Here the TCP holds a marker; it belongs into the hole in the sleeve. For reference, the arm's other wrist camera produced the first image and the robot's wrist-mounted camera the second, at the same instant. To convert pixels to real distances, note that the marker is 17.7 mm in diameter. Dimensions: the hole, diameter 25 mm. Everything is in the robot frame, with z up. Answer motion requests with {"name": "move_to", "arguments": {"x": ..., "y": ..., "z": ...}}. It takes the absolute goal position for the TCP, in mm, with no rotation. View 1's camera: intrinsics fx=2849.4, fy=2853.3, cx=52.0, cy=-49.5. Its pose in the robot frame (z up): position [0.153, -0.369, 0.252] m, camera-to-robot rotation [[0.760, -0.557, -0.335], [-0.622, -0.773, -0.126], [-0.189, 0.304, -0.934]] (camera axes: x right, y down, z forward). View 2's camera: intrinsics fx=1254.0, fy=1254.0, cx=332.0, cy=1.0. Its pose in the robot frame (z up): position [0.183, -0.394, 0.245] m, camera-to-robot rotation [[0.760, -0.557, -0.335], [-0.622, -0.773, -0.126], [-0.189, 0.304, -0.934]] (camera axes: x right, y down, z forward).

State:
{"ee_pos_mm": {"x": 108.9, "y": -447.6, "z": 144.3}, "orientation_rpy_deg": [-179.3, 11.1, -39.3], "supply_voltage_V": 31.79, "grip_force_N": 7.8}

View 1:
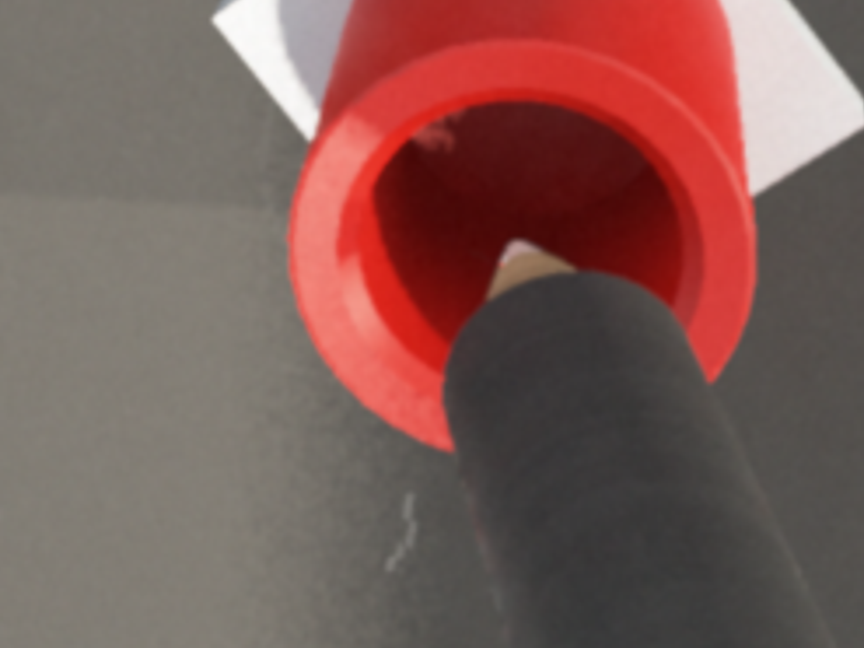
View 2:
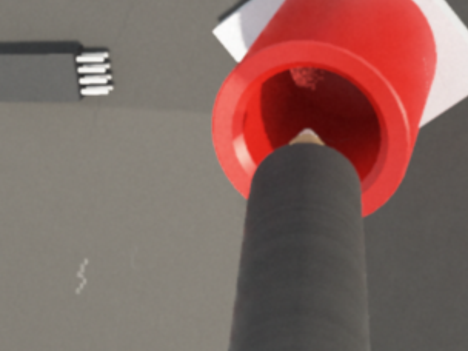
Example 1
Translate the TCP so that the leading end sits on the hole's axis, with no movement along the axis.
{"name": "move_to", "arguments": {"x": 108.2, "y": -448.5, "z": 144.3}}
